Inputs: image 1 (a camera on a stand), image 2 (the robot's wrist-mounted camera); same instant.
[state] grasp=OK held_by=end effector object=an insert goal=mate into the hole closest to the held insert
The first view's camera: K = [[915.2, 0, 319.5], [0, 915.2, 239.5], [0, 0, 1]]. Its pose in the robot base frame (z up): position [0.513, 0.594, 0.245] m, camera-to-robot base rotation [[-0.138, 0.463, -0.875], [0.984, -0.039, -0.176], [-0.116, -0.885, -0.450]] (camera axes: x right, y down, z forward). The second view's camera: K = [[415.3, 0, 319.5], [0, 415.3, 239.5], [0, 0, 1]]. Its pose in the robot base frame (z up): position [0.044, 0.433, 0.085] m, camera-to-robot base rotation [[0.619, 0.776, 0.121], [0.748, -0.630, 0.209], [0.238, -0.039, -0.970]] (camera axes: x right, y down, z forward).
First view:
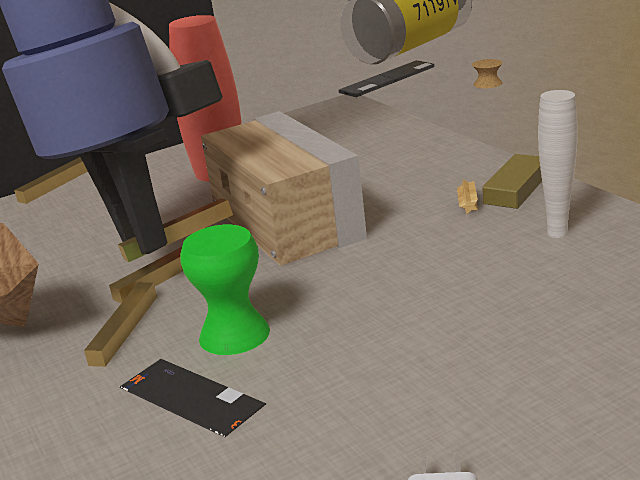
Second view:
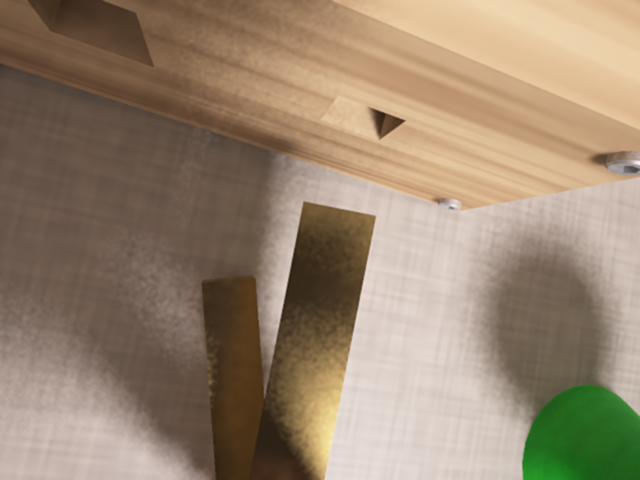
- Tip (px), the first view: (227, 206)
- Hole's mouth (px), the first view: (248, 199)
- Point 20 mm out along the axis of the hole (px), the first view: (216, 209)
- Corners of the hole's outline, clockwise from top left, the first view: (243, 189), (250, 194), (252, 210), (246, 204)
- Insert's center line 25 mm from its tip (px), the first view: (188, 223)
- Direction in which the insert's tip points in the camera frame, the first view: [0.83, -0.40, 0.39]
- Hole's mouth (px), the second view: (360, 120)
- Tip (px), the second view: (337, 210)
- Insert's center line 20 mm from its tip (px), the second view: (309, 354)
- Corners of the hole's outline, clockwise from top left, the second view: (338, 95), (406, 120), (378, 140), (320, 119)
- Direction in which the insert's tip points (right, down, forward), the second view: [0.19, -0.98, 0.00]
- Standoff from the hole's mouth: 13.2 mm
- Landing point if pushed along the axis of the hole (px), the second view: (360, 120)
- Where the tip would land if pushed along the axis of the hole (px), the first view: (248, 200)
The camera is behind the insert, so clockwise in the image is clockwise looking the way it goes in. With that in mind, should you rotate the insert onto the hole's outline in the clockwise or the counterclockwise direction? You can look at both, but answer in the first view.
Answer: Rotate it in the clockwise direction.
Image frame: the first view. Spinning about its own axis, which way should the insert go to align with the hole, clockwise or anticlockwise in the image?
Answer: It should go clockwise.
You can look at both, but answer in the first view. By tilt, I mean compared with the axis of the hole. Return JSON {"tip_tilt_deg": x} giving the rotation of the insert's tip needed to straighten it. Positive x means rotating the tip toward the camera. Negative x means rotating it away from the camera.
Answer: {"tip_tilt_deg": 2.0}
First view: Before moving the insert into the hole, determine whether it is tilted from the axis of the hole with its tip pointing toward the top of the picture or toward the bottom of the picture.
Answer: Up
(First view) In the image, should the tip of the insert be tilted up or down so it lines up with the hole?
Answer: down
